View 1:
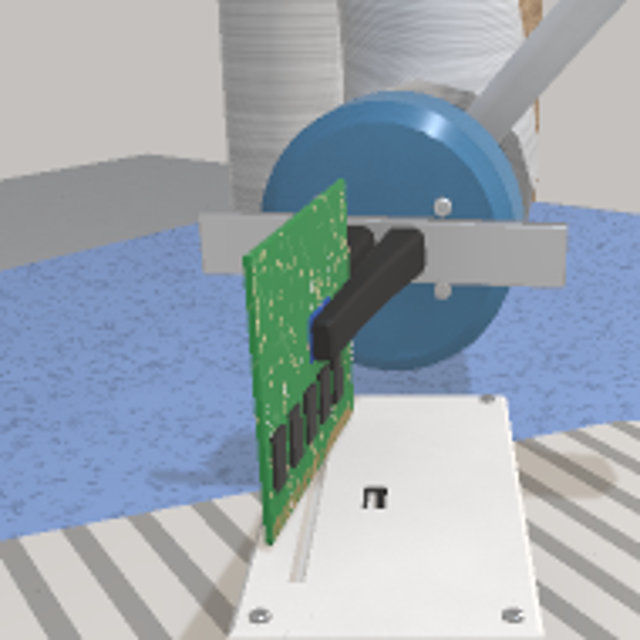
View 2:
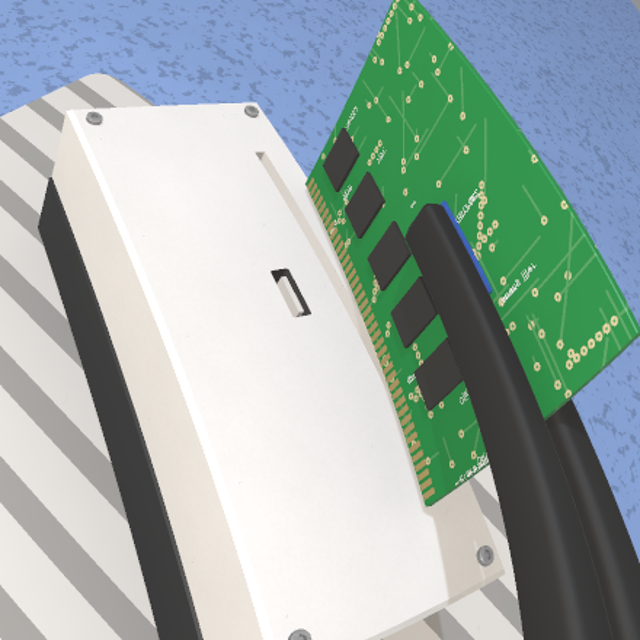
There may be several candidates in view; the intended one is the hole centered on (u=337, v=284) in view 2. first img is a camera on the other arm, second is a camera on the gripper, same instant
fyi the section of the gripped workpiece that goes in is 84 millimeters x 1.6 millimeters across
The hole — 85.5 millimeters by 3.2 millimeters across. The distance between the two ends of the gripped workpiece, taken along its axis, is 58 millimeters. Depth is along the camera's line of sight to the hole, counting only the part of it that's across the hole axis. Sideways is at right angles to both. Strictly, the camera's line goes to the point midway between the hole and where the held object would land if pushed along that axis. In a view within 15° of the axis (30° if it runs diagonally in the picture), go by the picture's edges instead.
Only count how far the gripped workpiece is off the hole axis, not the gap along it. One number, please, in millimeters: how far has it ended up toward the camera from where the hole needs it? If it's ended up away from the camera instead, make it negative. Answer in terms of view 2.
+6 mm

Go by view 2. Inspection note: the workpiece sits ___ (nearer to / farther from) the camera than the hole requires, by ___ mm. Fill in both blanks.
Nearer to, 6 mm

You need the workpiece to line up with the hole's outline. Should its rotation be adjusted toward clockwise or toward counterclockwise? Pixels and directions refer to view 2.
It should be adjusted toward counterclockwise.

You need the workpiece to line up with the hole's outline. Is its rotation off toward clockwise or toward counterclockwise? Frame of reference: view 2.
It's off toward clockwise.

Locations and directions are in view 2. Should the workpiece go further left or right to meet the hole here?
left

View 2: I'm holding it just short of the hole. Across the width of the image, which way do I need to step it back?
To the left.

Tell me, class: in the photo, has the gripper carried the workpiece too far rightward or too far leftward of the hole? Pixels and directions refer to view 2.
It has carried it too far rightward.
